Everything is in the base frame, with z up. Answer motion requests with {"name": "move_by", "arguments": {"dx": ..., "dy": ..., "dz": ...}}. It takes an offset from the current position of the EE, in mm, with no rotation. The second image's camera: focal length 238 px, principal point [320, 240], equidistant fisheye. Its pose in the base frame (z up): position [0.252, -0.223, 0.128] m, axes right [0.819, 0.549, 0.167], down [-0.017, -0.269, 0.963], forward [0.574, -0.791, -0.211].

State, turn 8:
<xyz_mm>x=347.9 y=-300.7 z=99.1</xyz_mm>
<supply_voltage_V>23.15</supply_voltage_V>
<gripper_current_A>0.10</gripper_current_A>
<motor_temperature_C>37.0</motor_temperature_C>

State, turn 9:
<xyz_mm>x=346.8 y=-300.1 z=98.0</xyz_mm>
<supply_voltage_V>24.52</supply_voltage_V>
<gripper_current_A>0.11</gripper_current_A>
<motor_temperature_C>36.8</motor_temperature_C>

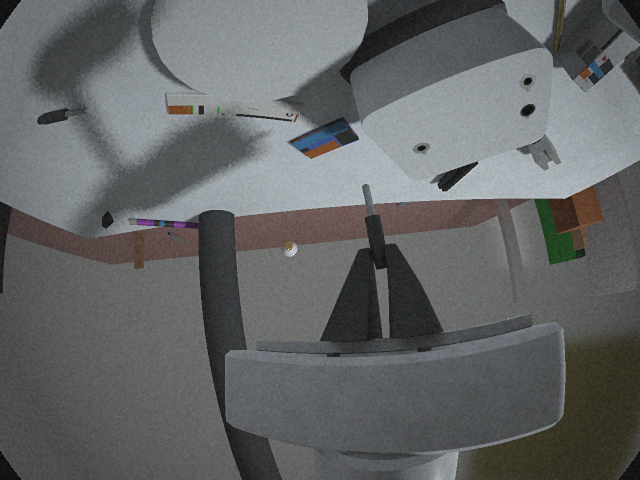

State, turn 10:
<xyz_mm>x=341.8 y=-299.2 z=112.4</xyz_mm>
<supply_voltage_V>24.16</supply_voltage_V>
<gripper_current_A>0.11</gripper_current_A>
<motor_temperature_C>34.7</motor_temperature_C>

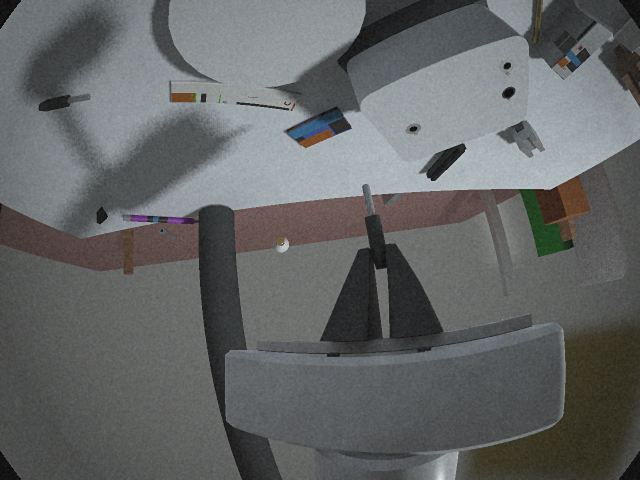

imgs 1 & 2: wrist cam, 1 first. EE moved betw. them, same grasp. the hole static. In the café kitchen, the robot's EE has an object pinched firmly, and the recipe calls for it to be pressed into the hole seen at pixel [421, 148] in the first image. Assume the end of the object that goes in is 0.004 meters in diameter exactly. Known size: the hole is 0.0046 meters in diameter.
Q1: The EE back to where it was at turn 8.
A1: {"name": "move_by", "arguments": {"dx": 6.1, "dy": -1.5, "dz": -13.3}}
